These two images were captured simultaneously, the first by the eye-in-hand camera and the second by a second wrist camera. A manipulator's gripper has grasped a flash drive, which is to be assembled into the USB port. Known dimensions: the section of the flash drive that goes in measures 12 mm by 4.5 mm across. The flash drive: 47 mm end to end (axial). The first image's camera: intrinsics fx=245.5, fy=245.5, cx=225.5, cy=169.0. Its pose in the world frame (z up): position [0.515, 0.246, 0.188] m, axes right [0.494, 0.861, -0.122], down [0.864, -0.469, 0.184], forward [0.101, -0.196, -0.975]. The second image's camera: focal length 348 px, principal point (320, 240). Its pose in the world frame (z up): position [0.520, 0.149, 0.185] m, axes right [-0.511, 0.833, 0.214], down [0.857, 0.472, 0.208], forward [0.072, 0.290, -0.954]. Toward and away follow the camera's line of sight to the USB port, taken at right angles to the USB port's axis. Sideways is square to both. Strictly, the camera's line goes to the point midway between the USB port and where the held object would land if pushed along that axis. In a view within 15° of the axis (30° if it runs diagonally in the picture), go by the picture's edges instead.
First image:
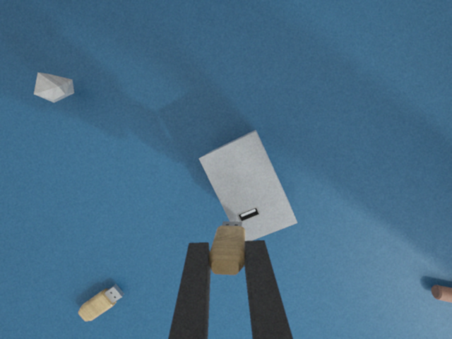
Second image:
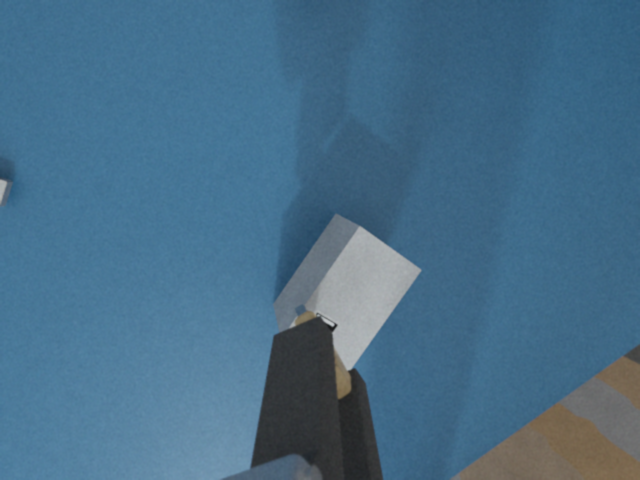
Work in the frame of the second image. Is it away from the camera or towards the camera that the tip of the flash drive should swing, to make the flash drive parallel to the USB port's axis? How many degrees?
away, 2 degrees
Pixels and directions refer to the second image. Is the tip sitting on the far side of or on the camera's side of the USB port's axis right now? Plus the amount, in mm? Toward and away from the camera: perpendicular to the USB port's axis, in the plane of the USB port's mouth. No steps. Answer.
camera's side, 9.3 mm
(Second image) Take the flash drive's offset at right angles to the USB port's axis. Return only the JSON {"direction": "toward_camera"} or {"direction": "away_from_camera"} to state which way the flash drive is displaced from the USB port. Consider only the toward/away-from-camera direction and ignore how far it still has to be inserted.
{"direction": "toward_camera"}
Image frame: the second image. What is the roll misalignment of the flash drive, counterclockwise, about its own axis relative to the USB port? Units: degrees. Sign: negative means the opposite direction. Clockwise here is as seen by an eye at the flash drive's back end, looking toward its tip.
-25
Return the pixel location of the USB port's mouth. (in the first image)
(248, 214)
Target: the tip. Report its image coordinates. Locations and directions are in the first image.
(232, 224)
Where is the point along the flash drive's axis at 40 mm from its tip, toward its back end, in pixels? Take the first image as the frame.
(226, 258)
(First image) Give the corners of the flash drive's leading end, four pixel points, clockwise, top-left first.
(222, 221), (242, 221), (242, 228), (222, 227)
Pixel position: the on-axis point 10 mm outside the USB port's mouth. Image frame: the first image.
(248, 220)
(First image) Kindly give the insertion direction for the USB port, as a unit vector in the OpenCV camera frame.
[0.12, -0.18, 0.98]
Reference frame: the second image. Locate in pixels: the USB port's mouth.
(324, 322)
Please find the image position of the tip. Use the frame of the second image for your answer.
(305, 316)
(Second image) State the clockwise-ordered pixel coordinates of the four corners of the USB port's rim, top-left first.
(317, 312), (338, 324), (332, 333), (311, 320)
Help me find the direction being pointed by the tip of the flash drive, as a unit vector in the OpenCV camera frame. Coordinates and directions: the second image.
[-0.24, -0.23, 0.94]
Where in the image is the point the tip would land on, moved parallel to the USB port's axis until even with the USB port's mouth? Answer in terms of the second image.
(303, 312)
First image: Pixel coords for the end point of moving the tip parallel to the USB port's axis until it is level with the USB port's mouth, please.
(233, 222)
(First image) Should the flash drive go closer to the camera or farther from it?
Closer
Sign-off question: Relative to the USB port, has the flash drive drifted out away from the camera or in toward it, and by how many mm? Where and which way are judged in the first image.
Out away from the camera, 7.0 mm
